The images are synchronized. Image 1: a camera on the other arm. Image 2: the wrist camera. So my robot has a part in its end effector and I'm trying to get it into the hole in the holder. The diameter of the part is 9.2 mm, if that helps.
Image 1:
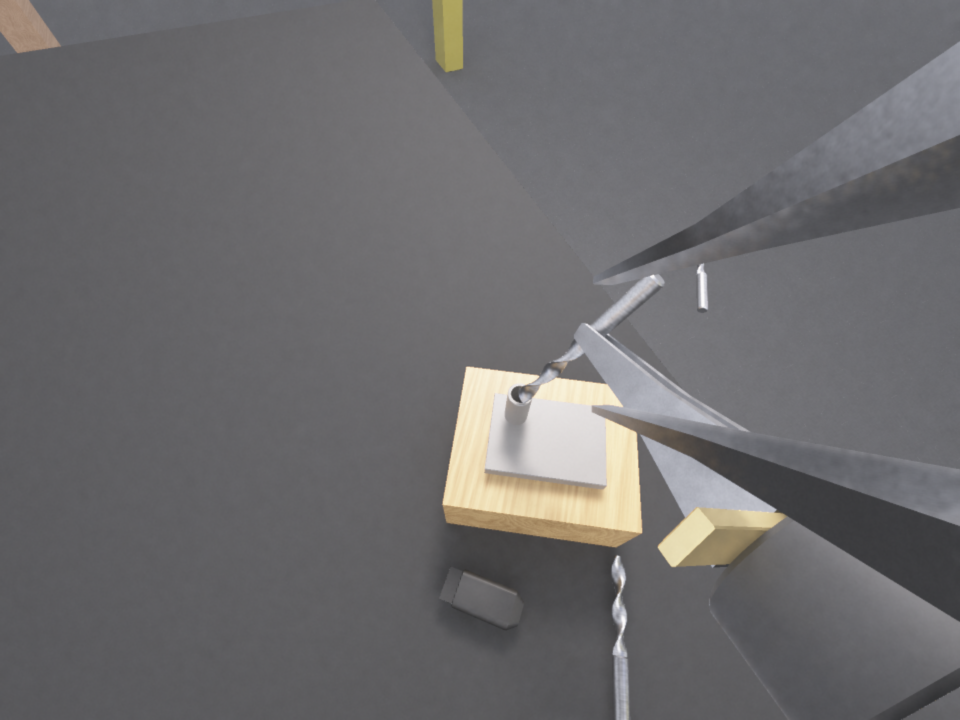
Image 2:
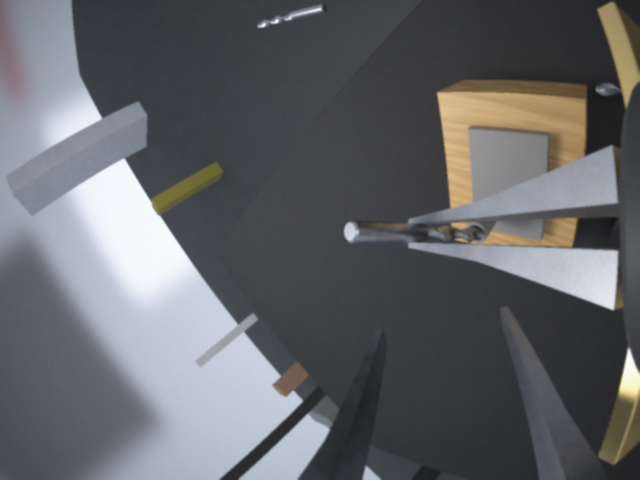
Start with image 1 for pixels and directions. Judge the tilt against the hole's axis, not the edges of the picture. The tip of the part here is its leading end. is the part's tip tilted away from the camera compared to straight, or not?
no

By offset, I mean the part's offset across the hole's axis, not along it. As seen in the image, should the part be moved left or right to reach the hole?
Left

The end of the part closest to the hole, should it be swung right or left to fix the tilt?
It should be swung right.

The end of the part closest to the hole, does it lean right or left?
It leans left.

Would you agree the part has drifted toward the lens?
Yes

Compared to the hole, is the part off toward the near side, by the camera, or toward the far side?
Toward the near side, 3.1 mm.

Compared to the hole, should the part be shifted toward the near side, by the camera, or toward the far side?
Toward the far side, 3.1 mm.
